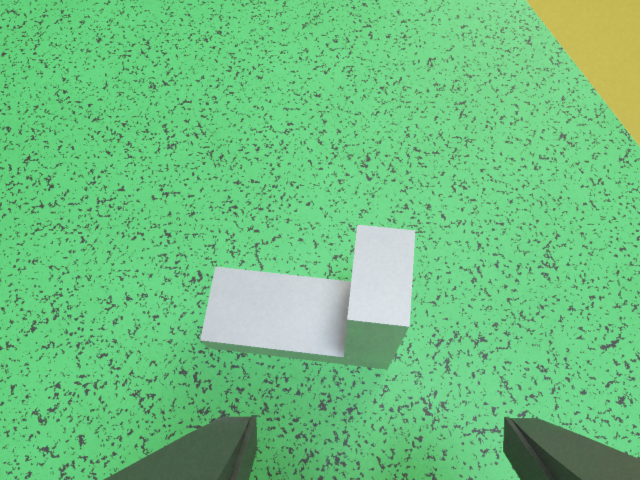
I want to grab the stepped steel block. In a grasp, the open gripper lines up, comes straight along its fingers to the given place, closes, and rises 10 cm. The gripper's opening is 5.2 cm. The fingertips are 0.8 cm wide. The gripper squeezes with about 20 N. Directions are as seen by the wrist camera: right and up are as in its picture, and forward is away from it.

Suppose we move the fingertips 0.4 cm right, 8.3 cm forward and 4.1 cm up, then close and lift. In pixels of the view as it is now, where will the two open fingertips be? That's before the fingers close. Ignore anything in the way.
(294, 240) and (439, 240)

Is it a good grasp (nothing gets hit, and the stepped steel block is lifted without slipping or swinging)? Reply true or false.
true
